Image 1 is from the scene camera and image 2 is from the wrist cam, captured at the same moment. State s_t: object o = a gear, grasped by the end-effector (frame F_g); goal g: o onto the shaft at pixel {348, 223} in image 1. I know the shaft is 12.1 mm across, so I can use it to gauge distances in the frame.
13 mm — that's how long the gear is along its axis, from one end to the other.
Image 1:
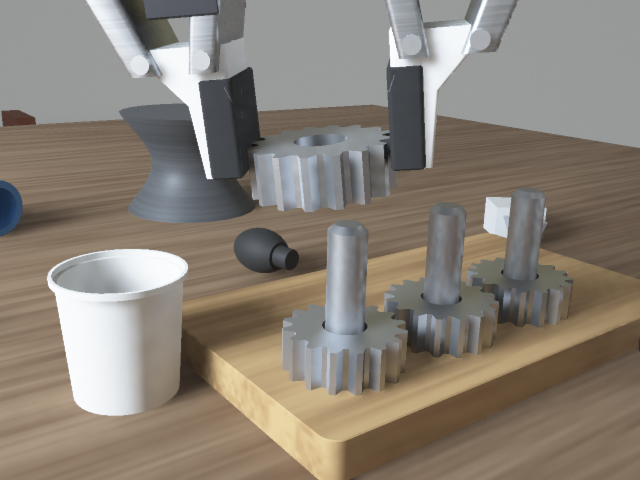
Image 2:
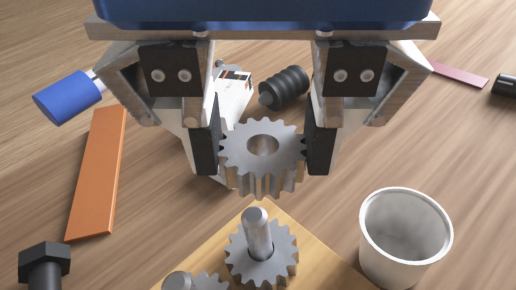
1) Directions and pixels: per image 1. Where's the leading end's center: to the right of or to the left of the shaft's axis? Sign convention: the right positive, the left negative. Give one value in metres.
-0.0070
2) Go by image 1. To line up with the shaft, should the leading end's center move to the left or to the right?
right
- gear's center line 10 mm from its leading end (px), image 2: (262, 150)
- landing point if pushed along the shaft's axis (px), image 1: (323, 238)
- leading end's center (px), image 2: (262, 166)
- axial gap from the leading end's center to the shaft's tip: 0.0138 m
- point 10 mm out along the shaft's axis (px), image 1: (349, 190)
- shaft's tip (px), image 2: (253, 214)
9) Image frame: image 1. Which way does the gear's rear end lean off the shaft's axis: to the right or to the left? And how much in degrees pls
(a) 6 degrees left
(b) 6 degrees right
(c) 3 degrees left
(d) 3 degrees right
a
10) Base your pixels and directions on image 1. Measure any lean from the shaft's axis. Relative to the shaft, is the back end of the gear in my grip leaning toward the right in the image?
No
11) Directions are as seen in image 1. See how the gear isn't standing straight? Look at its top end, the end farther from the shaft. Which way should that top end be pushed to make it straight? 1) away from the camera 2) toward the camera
1
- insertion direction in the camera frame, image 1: [-0.02, 0.95, 0.30]
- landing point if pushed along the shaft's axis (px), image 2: (265, 185)
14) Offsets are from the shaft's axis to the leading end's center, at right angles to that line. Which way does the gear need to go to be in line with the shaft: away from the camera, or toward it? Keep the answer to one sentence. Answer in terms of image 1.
It needs to go away from the camera.
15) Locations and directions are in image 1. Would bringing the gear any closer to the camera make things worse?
Yes
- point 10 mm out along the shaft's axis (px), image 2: (250, 201)
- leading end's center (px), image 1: (324, 189)
